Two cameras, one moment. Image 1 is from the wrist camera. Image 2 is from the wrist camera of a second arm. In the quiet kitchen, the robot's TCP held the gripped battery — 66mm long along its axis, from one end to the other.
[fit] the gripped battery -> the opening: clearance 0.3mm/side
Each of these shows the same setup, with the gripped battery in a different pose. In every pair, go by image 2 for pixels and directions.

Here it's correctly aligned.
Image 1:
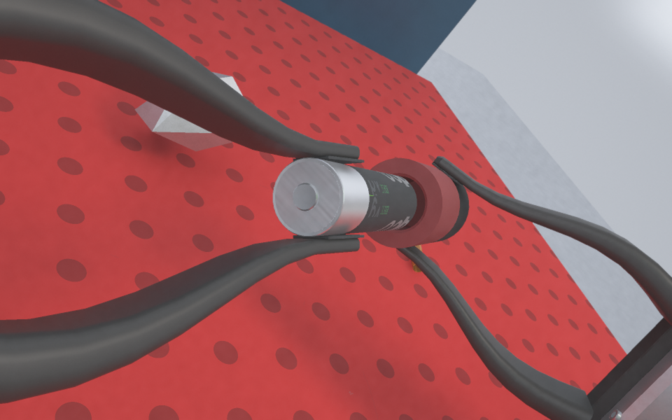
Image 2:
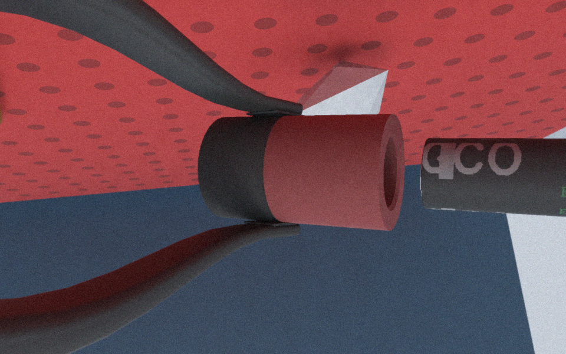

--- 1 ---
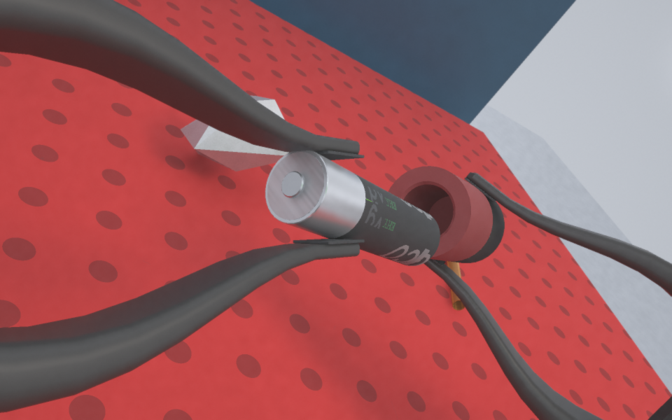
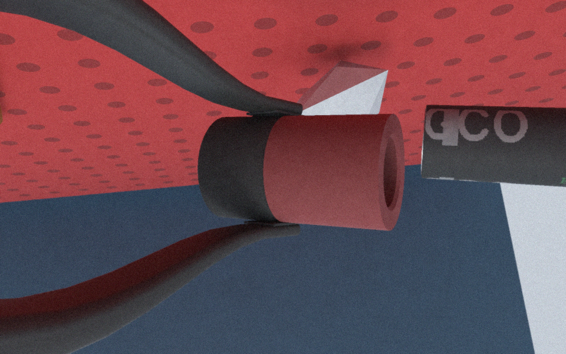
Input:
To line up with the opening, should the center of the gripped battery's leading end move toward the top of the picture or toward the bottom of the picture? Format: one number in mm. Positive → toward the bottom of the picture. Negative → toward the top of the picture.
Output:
8.1

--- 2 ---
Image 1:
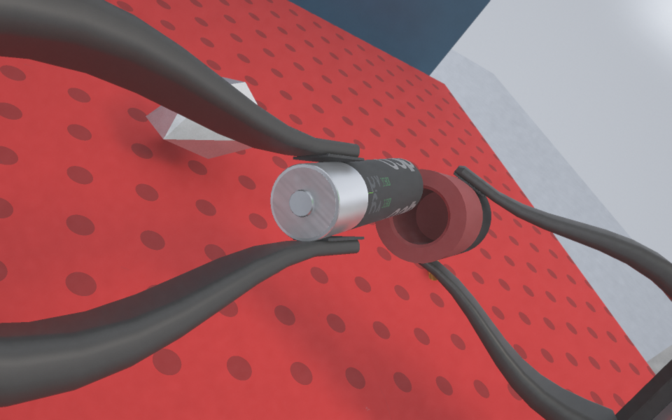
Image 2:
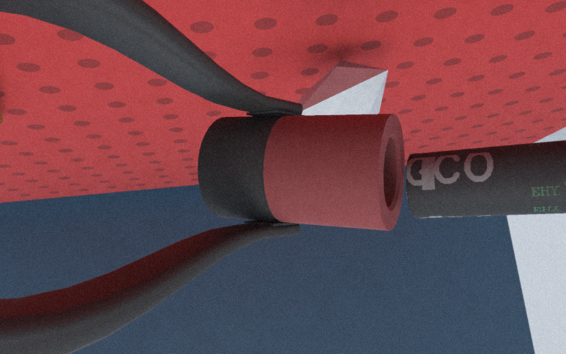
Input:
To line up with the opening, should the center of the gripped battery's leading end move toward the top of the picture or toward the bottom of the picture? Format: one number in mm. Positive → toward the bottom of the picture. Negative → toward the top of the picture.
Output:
-3.6

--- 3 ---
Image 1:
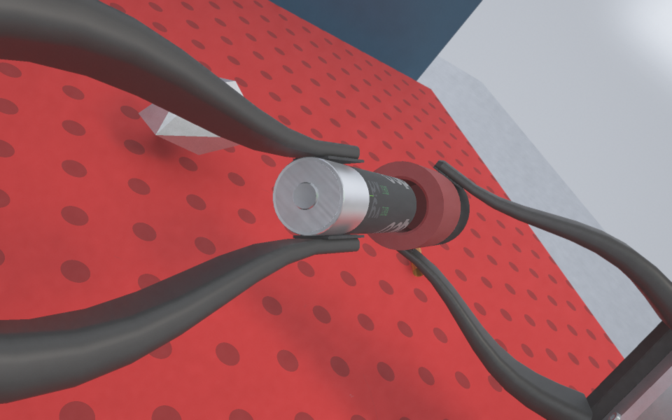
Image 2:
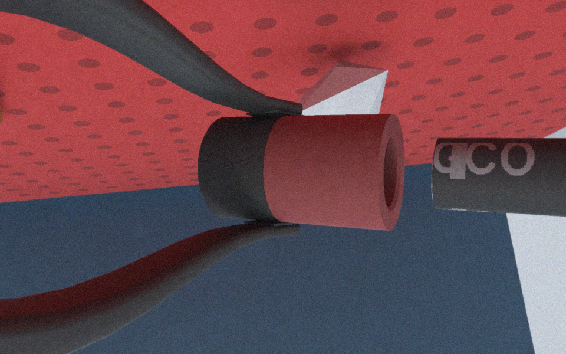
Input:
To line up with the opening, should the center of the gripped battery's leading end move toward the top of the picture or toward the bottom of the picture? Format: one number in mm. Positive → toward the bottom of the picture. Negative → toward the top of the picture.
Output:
0.1

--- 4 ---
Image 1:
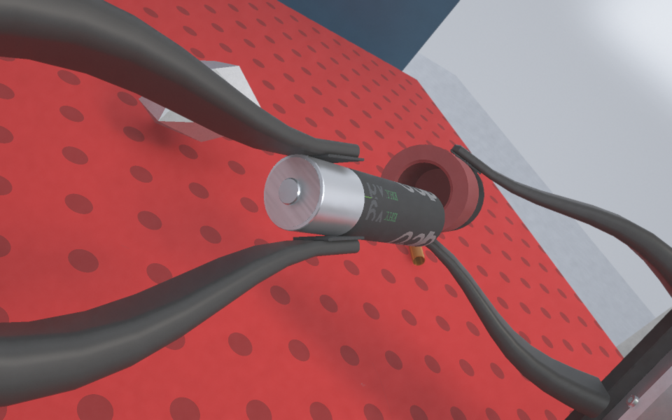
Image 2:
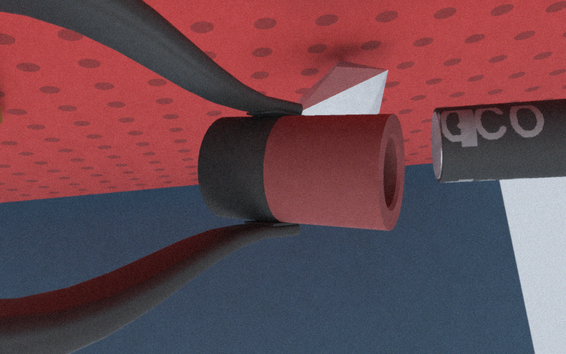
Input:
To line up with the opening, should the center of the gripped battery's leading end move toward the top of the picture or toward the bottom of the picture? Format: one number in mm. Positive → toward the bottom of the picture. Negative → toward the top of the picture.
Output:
7.0

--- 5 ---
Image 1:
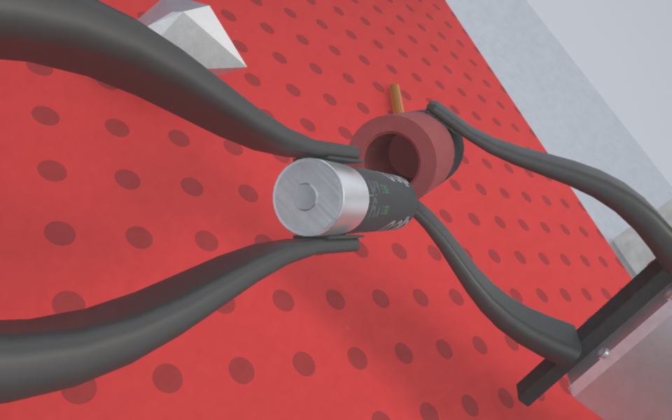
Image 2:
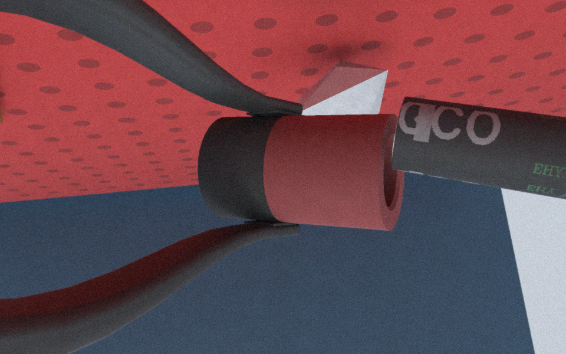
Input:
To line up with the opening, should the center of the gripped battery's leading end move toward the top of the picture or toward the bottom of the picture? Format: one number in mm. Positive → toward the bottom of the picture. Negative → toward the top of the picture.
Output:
10.1
